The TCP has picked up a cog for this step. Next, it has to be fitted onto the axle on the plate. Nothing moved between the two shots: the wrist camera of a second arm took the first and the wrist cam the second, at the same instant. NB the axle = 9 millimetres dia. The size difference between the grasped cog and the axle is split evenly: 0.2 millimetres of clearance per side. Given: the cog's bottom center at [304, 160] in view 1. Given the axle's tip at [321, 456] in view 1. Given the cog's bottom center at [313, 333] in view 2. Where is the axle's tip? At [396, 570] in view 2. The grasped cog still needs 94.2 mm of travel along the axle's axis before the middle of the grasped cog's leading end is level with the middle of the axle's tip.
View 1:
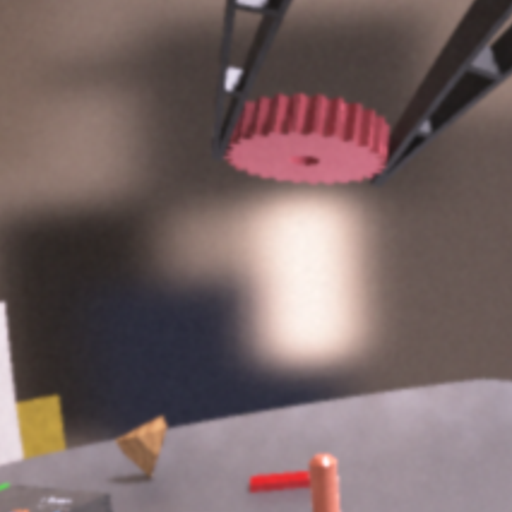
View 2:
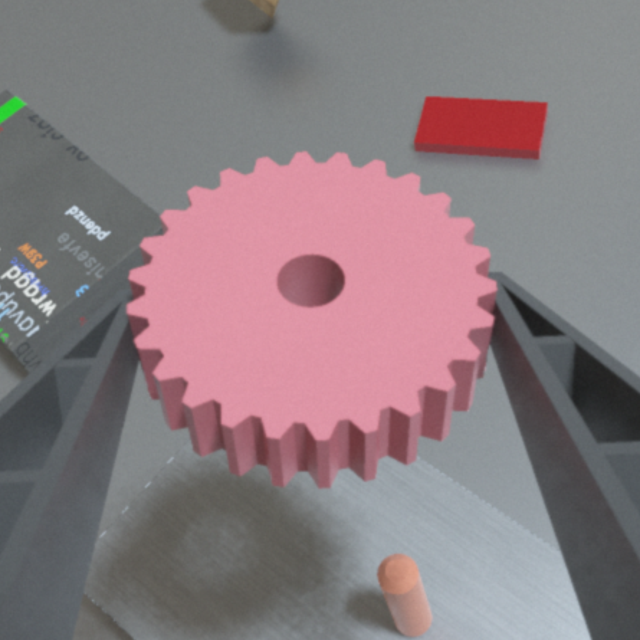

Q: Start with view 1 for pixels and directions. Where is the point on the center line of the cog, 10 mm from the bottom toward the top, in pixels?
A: [307, 131]
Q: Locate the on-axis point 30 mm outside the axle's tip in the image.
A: [315, 362]
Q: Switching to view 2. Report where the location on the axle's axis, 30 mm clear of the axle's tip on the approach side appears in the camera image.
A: [377, 515]
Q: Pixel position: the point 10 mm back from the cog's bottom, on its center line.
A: [311, 290]
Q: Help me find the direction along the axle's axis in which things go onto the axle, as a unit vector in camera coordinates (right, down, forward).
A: [0.19, 0.58, 0.80]
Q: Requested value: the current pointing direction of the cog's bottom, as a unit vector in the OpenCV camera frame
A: [0.03, 0.64, 0.77]
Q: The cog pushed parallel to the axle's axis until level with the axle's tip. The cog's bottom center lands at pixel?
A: [394, 565]
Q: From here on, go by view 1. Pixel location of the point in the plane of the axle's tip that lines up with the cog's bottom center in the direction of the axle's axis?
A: [319, 455]
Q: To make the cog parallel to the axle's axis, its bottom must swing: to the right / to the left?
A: Right
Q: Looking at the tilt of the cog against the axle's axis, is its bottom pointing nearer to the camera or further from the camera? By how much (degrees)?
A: Nearer, 6 deg
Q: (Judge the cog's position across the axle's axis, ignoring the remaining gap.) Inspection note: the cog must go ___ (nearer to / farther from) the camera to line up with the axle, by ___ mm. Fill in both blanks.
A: Nearer to, 1.0 mm
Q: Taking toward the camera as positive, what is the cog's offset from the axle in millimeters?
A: -1.0 mm
